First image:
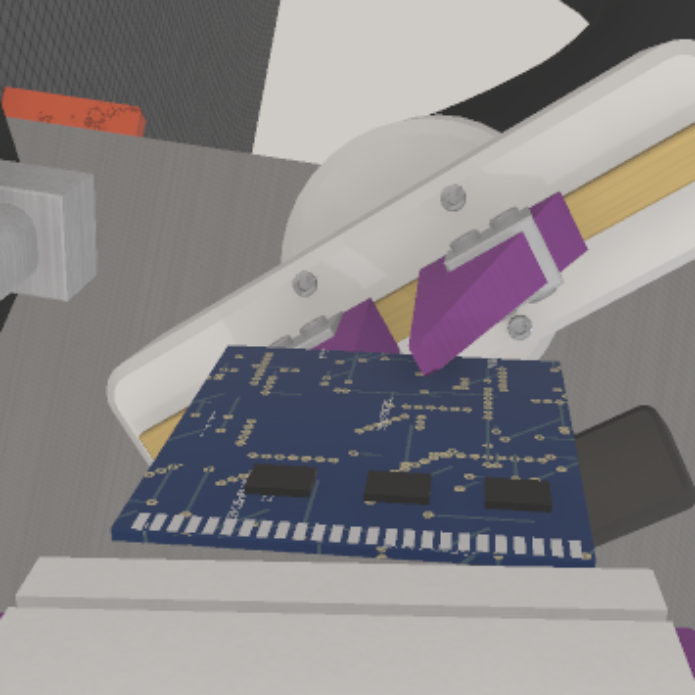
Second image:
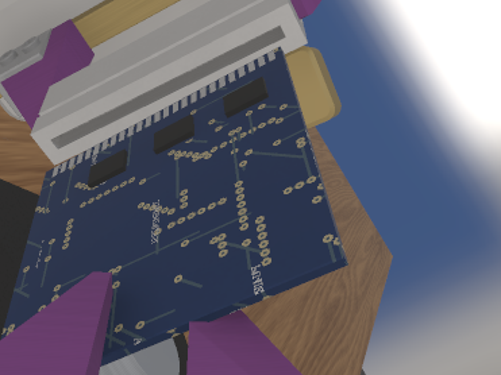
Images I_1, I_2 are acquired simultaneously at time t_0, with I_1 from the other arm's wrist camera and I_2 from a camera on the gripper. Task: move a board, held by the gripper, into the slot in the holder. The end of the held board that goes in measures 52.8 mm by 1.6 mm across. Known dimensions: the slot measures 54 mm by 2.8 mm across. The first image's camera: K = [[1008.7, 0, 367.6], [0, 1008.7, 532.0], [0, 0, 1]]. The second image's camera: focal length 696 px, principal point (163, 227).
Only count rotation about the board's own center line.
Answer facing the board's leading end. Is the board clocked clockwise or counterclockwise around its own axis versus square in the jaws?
clockwise
